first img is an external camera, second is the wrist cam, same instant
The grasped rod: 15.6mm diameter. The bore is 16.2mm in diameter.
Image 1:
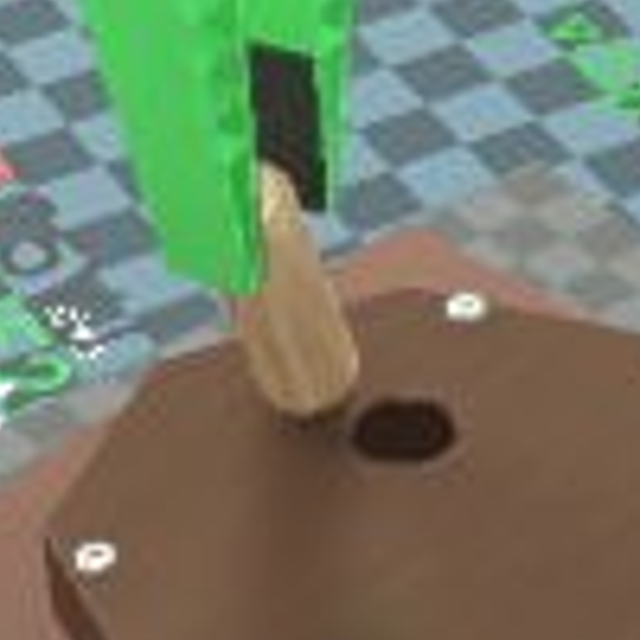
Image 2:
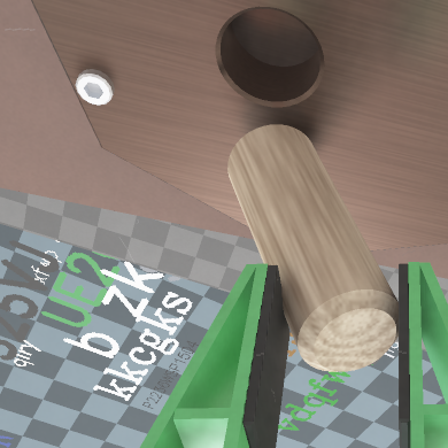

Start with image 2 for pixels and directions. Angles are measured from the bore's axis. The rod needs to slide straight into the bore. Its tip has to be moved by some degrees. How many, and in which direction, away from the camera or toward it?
7 degrees, toward the camera.

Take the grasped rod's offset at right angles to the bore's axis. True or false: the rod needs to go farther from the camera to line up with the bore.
False

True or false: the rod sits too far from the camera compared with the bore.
True

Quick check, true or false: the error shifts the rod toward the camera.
False

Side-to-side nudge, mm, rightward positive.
-3.2 mm

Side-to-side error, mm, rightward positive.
3.2 mm

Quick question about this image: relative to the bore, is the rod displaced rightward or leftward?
It's displaced rightward.

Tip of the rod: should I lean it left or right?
Right.

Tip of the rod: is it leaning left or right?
Left.
